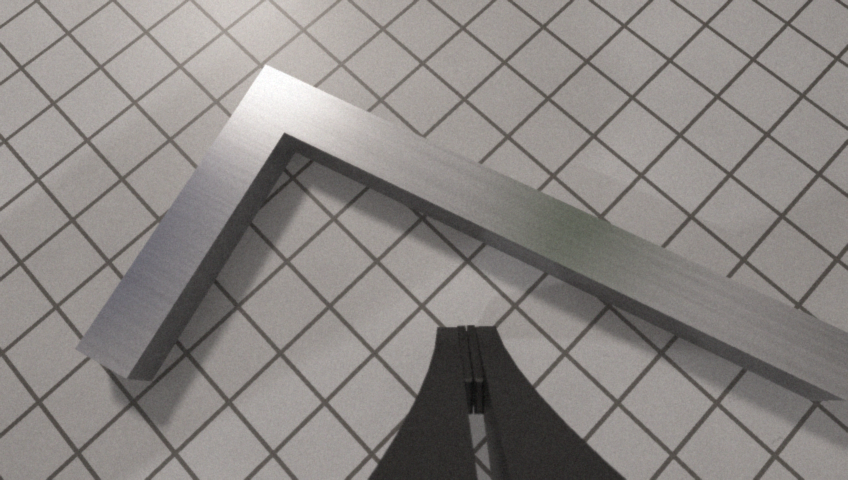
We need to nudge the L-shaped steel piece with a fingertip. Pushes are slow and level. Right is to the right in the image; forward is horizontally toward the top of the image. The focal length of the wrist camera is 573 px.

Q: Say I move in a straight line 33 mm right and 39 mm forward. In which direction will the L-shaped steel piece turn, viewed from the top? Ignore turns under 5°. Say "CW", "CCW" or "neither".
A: CCW

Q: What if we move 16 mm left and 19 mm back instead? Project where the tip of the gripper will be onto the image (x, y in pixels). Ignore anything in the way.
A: (397, 426)
